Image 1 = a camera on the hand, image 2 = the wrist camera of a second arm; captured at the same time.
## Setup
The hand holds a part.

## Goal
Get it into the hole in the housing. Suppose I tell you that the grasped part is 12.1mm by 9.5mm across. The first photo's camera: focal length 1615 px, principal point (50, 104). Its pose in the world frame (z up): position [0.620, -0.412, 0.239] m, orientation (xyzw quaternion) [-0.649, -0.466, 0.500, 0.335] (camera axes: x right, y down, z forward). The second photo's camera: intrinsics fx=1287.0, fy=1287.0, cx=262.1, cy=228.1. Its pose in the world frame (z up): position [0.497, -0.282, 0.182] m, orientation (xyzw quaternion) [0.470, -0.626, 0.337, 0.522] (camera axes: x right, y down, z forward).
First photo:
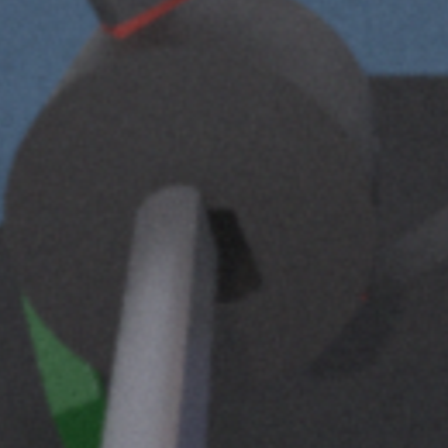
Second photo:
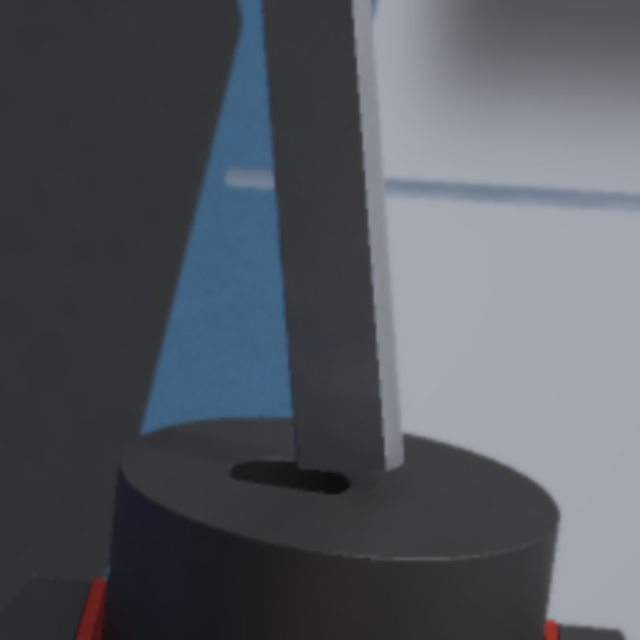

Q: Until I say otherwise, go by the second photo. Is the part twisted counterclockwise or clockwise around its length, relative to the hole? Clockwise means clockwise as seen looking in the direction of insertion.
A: clockwise
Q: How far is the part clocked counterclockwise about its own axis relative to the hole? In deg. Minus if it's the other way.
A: -9
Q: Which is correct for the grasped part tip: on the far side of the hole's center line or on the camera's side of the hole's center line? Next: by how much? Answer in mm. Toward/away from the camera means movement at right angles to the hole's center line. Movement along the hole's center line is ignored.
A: far side, 2 mm
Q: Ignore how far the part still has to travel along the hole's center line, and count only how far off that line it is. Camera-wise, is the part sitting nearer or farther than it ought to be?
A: farther
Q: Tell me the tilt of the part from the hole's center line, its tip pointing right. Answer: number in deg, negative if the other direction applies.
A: 11
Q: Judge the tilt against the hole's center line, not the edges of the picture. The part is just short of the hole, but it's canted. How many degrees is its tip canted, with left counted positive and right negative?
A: -11°
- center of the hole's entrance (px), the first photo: (219, 257)
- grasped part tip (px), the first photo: (182, 226)
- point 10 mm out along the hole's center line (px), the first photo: (211, 288)
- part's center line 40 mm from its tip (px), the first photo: (162, 419)
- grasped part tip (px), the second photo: (350, 462)
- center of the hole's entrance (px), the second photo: (289, 476)
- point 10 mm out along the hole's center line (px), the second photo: (299, 388)
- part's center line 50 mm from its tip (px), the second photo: (316, 15)
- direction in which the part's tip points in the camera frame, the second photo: [0.08, 0.99, 0.07]
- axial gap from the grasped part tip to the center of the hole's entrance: 2 mm
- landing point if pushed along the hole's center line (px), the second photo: (348, 478)
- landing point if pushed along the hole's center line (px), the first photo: (183, 220)
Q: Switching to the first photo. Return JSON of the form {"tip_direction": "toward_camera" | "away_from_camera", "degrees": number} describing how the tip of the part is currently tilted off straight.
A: {"tip_direction": "toward_camera", "degrees": 9}
